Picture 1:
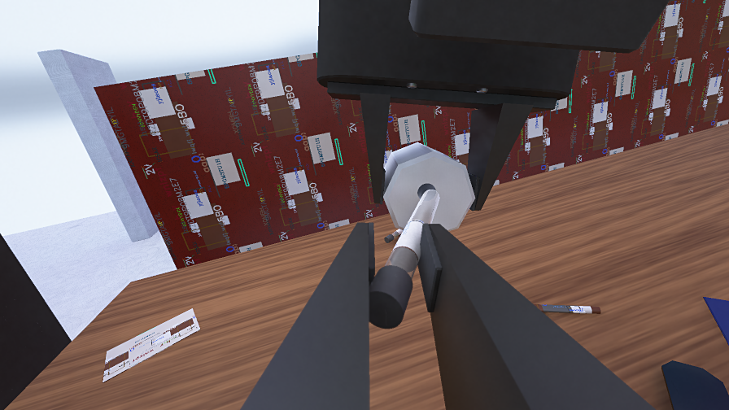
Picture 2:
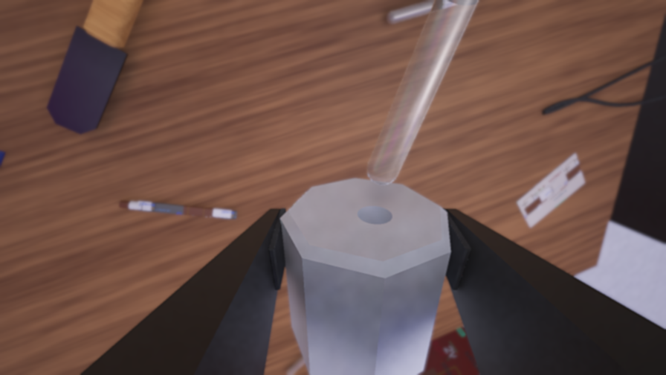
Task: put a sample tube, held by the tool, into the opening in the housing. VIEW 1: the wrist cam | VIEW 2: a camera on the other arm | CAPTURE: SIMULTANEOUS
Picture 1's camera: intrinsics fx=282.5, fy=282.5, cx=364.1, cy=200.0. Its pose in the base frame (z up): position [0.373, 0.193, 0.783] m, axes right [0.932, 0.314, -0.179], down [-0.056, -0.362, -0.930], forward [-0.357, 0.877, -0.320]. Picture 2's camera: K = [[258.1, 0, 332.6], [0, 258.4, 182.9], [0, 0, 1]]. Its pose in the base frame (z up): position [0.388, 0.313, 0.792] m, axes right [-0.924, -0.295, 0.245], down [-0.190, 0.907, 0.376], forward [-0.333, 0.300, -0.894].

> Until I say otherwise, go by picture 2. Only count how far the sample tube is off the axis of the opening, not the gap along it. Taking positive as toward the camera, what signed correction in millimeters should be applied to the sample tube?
-1.4 mm

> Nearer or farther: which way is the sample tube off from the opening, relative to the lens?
Nearer

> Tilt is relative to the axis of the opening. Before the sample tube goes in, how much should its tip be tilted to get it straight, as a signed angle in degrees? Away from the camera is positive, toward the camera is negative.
+7°

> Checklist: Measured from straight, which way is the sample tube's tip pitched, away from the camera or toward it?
The tip is pitched 7° toward the camera.

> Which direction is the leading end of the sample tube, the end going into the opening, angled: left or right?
left

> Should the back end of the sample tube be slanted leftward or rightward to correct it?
It should be slanted leftward.

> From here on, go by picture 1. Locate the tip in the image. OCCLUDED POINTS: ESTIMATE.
x=432, y=195

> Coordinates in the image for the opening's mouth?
x=426, y=192

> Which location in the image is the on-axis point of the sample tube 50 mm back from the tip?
x=413, y=237

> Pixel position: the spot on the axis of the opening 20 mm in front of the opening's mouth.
x=435, y=203

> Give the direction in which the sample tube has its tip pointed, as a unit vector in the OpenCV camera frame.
[0.34, -0.31, 0.89]

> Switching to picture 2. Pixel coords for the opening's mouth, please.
x=374, y=214

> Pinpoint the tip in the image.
x=376, y=182

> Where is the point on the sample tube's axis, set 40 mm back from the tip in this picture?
x=448, y=17

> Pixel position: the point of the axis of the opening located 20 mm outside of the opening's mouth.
x=379, y=147

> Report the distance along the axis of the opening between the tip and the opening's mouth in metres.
0.0107 m

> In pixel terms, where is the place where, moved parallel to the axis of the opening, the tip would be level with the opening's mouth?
x=374, y=217

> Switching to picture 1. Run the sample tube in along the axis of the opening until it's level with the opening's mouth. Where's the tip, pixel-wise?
x=427, y=189
